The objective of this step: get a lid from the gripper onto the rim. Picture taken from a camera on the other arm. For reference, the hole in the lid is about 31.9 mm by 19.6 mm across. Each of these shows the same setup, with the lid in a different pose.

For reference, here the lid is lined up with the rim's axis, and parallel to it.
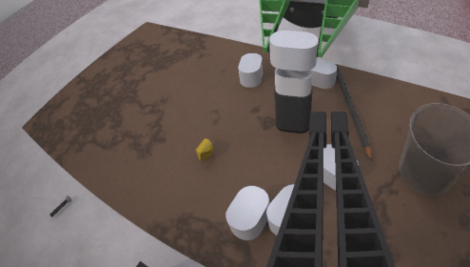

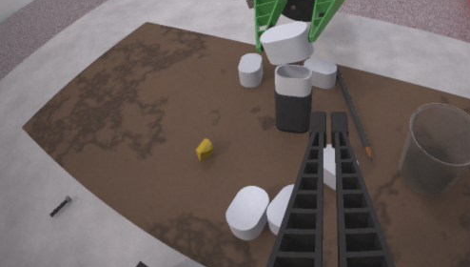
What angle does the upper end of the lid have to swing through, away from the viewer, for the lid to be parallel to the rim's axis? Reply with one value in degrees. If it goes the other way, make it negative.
-2.4
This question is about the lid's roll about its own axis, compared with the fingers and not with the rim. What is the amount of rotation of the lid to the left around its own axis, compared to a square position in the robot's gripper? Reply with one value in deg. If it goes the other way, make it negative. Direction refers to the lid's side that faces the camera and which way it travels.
0.0
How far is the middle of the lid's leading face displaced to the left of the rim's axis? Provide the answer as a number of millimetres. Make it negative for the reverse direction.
1.4
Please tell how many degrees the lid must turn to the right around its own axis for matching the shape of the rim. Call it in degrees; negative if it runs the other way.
0.0
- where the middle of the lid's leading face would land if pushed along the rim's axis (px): (291, 72)

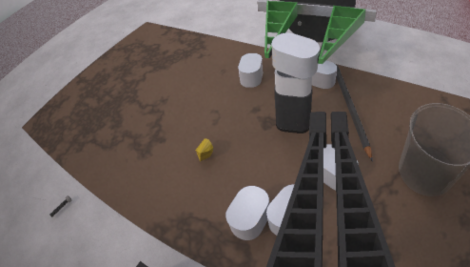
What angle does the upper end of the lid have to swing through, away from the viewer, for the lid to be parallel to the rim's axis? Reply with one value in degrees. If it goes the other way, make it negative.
5.7
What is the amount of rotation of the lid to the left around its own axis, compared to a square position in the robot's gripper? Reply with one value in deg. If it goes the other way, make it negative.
13.6
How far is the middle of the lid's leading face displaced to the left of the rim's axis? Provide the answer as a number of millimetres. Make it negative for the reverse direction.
-1.1
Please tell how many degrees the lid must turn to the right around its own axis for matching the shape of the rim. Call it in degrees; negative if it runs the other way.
17.2
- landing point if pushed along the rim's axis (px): (294, 73)

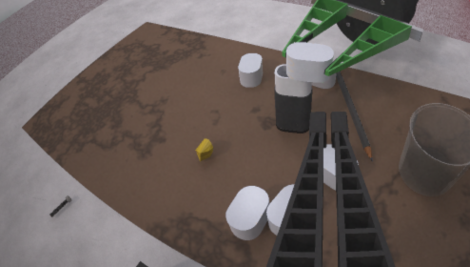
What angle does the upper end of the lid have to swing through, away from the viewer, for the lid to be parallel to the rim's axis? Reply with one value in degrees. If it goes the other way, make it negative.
0.5
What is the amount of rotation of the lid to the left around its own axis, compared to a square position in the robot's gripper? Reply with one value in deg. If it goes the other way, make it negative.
-28.2
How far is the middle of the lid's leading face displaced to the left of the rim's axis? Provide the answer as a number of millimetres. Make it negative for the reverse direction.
-12.3
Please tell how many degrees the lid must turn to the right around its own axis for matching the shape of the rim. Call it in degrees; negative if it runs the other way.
-0.5
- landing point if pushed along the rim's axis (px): (308, 72)

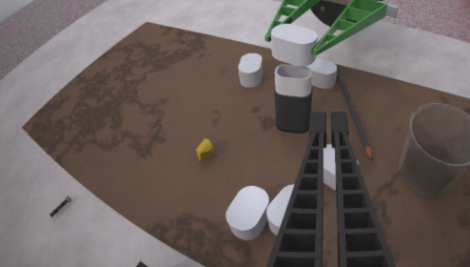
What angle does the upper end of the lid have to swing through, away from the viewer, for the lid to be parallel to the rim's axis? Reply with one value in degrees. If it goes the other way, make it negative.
0.0
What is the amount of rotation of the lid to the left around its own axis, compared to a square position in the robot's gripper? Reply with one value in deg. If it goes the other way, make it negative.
0.0
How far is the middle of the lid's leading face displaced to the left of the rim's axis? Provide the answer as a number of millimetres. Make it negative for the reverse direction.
-0.2
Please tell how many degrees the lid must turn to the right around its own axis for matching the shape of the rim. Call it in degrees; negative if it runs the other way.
18.6
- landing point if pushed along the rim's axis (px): (293, 66)

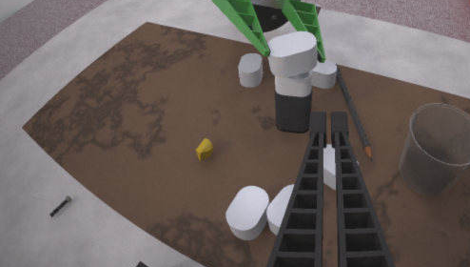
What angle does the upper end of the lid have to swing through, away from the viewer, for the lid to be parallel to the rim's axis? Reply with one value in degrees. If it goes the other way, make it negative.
6.2
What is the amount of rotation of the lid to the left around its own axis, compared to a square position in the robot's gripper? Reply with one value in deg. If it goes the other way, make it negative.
-1.9
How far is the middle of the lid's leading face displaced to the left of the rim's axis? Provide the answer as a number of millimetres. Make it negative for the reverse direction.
-0.3
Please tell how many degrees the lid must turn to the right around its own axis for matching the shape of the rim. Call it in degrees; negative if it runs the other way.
-25.8
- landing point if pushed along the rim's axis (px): (293, 77)

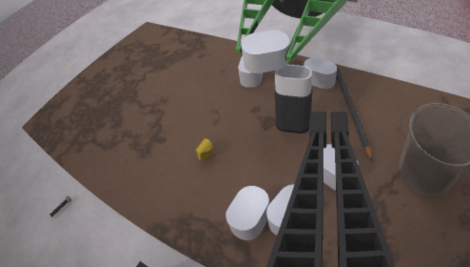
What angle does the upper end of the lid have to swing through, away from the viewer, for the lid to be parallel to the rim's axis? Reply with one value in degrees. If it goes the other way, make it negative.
9.9
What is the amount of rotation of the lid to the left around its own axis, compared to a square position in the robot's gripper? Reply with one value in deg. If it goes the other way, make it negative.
-30.7
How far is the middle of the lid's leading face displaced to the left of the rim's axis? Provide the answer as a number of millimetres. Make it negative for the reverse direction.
21.7
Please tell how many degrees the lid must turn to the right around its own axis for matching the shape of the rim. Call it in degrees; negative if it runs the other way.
-25.5
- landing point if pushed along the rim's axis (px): (266, 69)

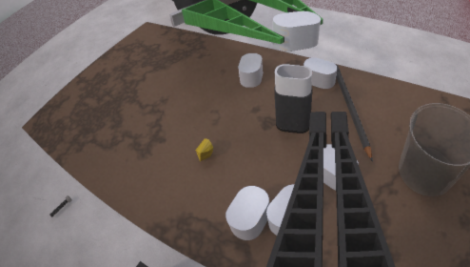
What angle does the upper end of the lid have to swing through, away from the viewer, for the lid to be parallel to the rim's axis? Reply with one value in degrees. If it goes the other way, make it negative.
-2.2
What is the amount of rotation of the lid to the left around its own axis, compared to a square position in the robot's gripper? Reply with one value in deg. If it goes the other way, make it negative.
20.4
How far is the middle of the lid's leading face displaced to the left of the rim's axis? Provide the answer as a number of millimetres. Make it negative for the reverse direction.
-1.4
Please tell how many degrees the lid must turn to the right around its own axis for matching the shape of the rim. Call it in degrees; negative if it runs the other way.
-30.4
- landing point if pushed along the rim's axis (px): (295, 65)
